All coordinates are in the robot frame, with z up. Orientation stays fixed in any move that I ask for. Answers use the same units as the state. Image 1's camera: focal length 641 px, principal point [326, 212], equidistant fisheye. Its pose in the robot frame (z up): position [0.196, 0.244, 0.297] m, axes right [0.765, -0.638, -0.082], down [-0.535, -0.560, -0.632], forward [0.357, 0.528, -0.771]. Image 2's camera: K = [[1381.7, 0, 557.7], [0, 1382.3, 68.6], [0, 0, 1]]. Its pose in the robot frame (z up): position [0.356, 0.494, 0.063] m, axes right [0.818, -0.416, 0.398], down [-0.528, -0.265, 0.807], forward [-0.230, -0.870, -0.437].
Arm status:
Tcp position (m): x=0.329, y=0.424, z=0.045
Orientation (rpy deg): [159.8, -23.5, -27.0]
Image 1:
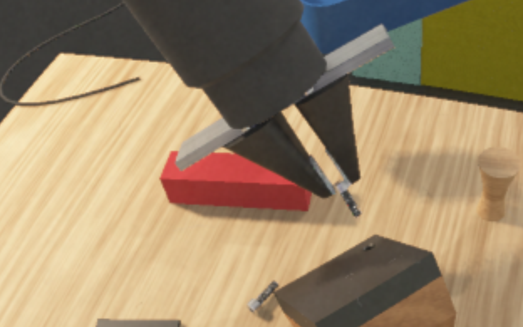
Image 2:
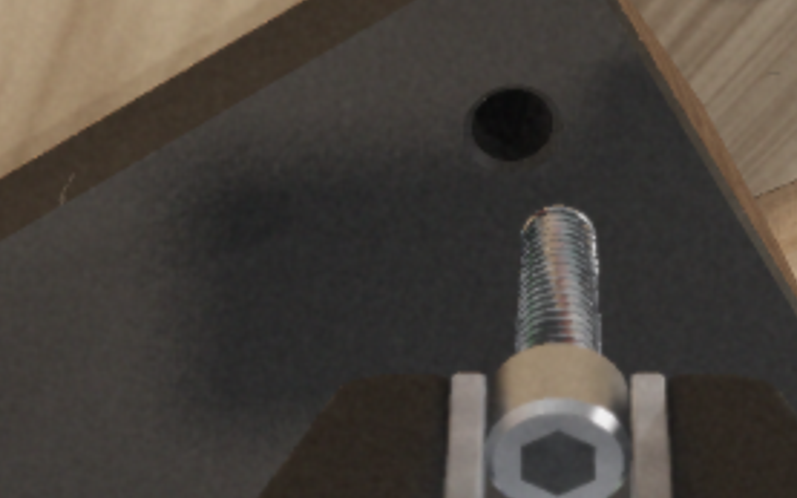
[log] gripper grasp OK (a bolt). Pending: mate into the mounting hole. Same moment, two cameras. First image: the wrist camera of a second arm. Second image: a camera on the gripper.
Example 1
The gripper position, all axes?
x=0.329, y=0.424, z=0.045

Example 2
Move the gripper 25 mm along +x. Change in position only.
x=0.025, y=0.000, z=0.000
